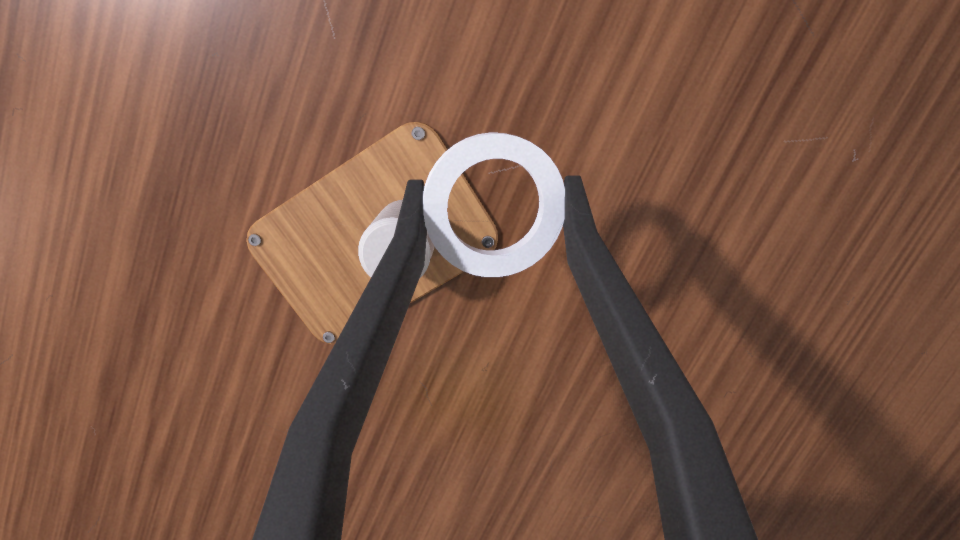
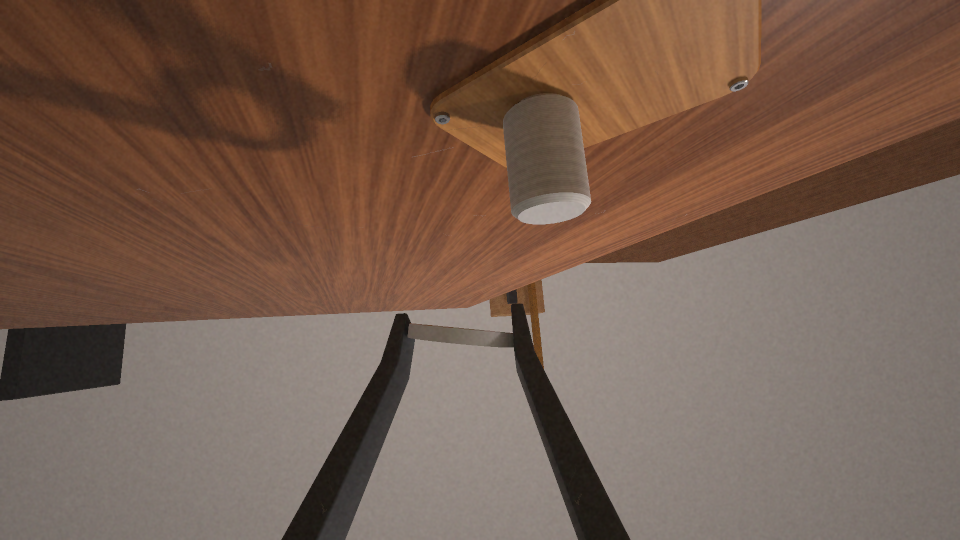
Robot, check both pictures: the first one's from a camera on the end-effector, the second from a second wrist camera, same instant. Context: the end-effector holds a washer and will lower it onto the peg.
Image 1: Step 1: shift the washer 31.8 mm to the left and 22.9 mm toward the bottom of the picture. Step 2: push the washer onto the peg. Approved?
Not yet. Tilt the washer's tail end 9.8° to the left, pivoting on its leading end. Then make that move, and push it straight on.
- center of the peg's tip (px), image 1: [393, 254]
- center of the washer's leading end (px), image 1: [492, 204]
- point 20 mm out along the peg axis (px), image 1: [382, 274]
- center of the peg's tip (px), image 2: [551, 214]
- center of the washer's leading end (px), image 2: [462, 328]
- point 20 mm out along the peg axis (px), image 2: [558, 279]
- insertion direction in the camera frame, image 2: [-0.07, -0.98, 0.19]
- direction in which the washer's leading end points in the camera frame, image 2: [0.09, -0.98, 0.16]
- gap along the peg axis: 30.7 mm
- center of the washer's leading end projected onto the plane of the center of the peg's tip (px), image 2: [456, 243]
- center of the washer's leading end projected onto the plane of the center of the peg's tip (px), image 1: [492, 184]
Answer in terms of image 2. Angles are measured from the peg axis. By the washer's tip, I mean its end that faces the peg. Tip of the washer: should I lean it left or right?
Left.
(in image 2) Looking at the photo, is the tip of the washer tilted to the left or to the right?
To the right.
